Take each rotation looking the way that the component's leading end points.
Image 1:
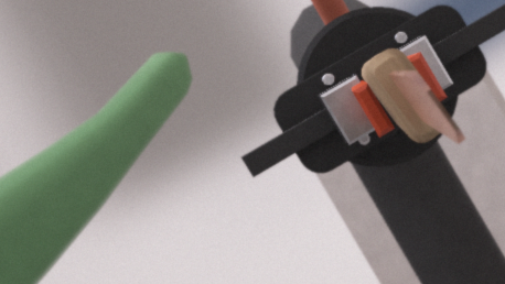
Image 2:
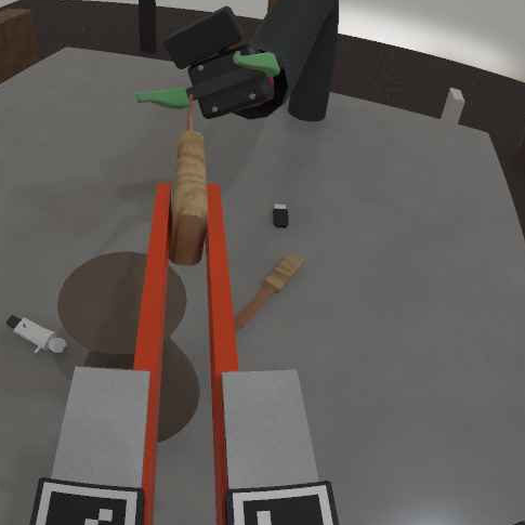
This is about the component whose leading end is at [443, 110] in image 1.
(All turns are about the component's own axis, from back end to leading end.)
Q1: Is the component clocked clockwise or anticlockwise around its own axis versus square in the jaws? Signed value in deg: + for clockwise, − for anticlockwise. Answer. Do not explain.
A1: +5.8
